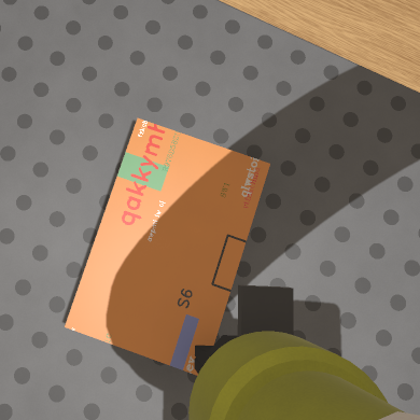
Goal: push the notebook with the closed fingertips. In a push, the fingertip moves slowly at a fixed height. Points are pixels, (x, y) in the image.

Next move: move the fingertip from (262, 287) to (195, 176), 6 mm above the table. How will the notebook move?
It slides, and turns counterclockwise by about 30° (seen from above).

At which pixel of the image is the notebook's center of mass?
(167, 243)

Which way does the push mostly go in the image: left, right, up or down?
up
